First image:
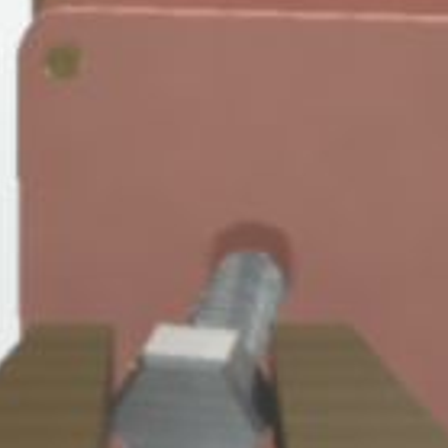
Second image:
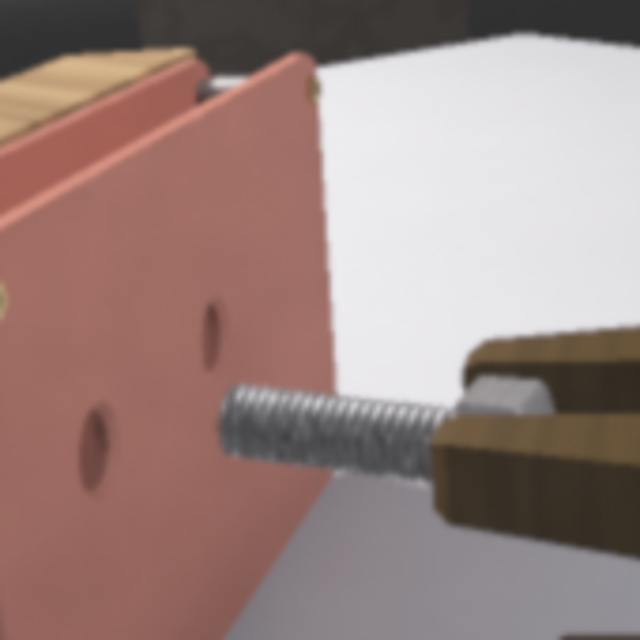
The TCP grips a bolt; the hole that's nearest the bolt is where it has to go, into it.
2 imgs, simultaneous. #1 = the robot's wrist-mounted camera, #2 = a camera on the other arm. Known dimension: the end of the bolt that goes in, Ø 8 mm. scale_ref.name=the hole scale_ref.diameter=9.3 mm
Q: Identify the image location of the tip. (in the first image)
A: [249, 282]
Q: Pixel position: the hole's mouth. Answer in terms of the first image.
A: [250, 265]
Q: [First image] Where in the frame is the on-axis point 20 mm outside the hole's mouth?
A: [249, 337]
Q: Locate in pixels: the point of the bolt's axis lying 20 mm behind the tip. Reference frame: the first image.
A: [211, 363]
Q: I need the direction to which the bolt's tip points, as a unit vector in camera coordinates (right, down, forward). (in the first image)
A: [0.21, -0.26, 0.94]
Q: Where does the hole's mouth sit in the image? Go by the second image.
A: [99, 451]
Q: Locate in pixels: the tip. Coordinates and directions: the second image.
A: [233, 420]
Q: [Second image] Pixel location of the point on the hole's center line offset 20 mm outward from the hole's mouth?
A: [272, 460]
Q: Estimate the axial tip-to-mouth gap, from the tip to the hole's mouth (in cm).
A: 1.61
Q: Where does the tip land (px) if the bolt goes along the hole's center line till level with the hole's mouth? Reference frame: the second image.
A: [94, 414]
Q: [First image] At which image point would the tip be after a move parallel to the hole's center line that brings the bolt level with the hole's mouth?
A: [250, 229]
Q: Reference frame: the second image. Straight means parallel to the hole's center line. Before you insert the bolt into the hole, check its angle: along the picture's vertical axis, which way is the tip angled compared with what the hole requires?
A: Up
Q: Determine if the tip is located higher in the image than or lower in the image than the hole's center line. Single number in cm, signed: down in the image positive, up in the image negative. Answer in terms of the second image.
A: -0.41
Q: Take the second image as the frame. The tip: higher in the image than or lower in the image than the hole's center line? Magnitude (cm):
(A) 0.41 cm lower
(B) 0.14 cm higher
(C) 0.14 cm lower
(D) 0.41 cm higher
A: D
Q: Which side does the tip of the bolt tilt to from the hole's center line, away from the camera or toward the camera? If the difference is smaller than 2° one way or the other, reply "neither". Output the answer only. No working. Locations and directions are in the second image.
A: Away
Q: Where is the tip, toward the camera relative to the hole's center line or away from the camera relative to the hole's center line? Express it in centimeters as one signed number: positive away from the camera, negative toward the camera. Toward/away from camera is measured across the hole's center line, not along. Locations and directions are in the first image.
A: -0.45
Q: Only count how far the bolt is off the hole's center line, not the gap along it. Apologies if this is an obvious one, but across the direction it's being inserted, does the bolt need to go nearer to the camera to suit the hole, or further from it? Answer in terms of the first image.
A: further
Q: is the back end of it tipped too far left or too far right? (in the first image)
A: left
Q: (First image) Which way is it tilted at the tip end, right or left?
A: right
